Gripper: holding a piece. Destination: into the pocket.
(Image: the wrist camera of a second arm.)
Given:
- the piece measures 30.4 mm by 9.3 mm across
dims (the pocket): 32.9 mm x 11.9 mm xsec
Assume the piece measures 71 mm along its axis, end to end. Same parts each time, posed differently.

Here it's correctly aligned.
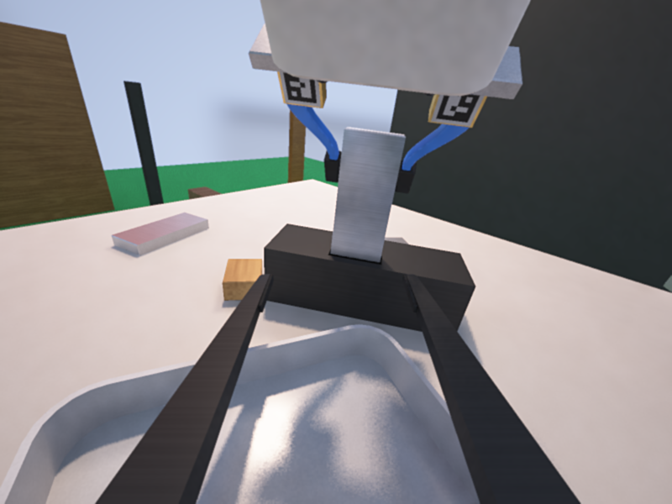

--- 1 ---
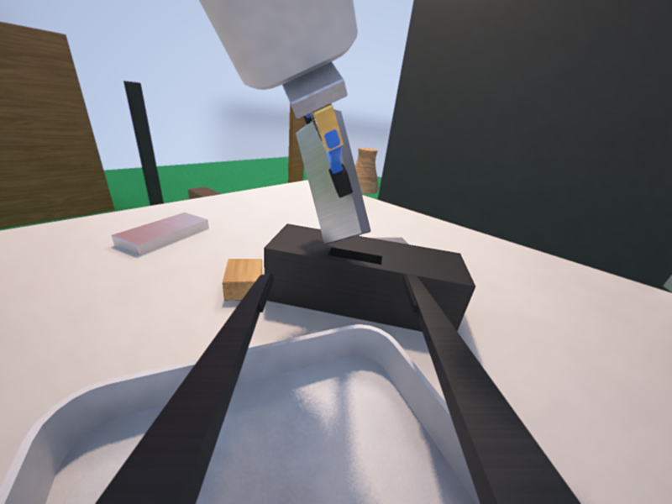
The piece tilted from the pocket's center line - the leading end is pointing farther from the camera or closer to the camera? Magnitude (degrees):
25 degrees closer

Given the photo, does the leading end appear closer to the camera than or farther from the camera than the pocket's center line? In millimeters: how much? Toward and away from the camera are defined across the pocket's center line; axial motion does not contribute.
1.3 mm closer

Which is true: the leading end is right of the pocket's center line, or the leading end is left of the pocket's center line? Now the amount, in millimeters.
6.7 mm left
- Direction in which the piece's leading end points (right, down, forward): [0.25, 0.97, 0.05]

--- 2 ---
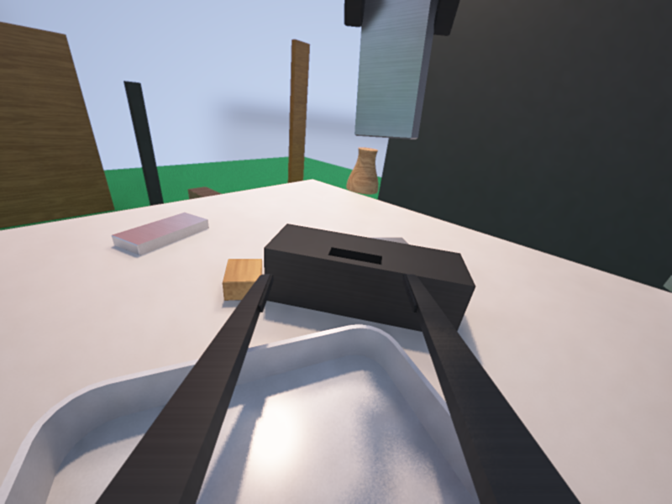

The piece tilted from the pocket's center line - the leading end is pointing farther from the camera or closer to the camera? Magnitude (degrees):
3 degrees closer

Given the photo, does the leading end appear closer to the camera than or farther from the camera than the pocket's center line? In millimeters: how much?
0.8 mm closer

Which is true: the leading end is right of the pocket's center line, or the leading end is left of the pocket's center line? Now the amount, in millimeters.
5.4 mm right
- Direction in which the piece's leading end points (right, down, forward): [-0.04, 0.90, 0.43]

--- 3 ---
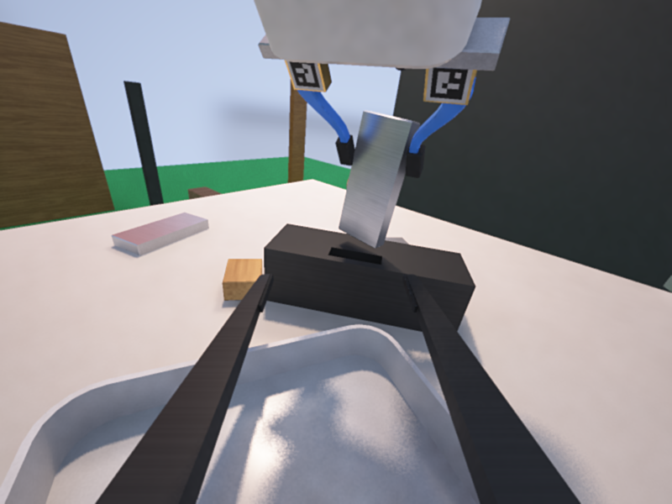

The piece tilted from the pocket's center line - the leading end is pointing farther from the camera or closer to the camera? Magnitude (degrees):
0 degrees

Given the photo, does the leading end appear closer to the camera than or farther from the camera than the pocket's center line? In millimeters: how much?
11.2 mm farther

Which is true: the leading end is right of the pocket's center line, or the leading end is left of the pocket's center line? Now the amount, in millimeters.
1.0 mm right
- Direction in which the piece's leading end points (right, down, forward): [-0.19, 0.85, 0.49]

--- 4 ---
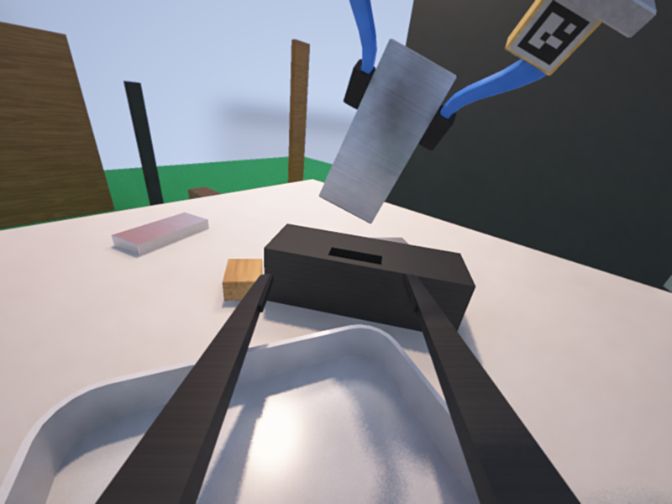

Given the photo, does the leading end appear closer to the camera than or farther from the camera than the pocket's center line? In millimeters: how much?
14.3 mm closer

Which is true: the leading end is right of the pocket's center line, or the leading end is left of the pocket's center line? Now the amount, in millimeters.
9.3 mm left
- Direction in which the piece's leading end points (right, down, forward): [-0.43, 0.78, 0.46]

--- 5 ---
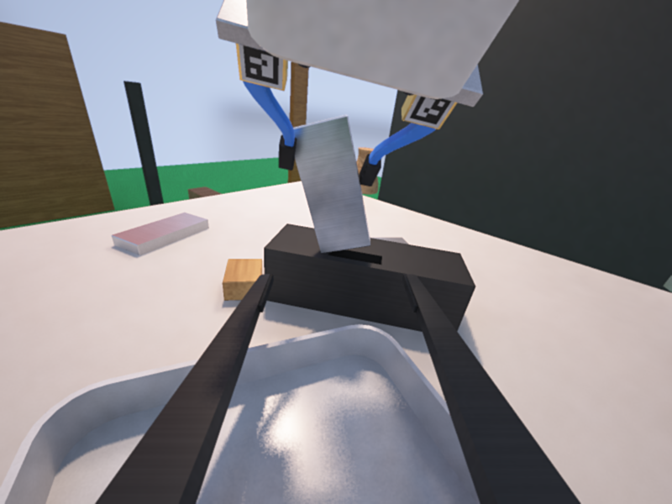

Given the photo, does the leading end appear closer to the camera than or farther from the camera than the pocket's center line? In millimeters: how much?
0.4 mm farther

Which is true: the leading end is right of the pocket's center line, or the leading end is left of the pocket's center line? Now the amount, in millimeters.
6.5 mm left
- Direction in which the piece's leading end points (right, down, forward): [0.22, 0.86, 0.46]

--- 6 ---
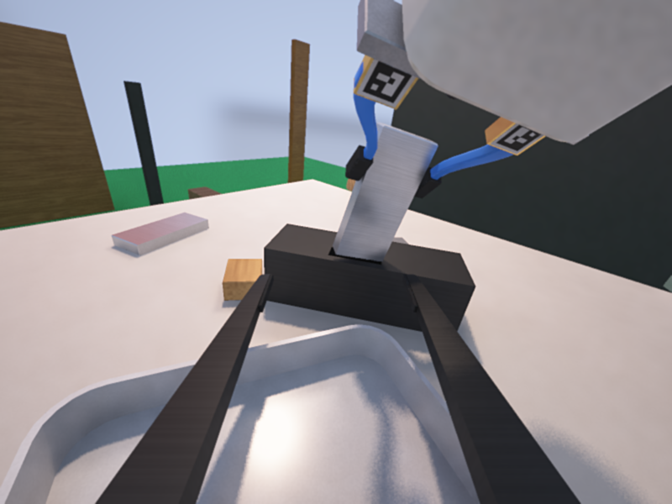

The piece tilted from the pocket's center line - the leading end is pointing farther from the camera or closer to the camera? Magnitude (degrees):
1 degree farther

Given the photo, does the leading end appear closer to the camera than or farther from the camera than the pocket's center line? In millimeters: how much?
4.5 mm closer

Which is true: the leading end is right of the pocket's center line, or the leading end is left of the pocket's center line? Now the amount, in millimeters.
0.9 mm right
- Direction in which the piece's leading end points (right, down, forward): [-0.31, 0.81, 0.51]

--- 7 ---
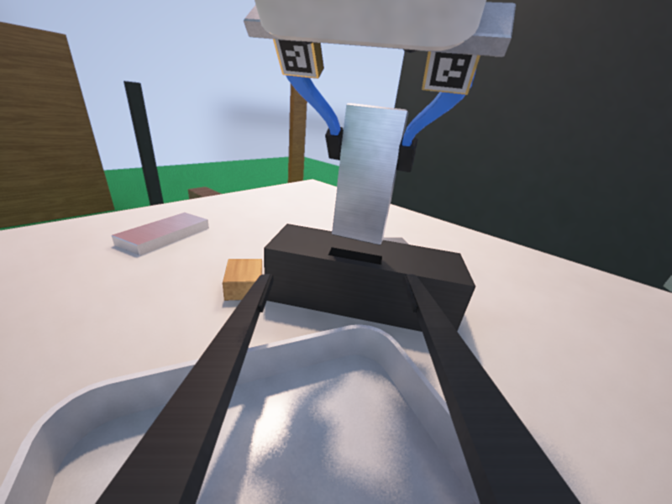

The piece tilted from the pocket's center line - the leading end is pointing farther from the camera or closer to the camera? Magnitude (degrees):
3 degrees closer

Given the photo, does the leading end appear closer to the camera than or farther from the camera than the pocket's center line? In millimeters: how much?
2.5 mm farther

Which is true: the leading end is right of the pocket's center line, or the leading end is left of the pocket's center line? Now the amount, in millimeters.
0.7 mm left
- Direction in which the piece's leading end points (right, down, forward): [-0.12, 0.89, 0.43]
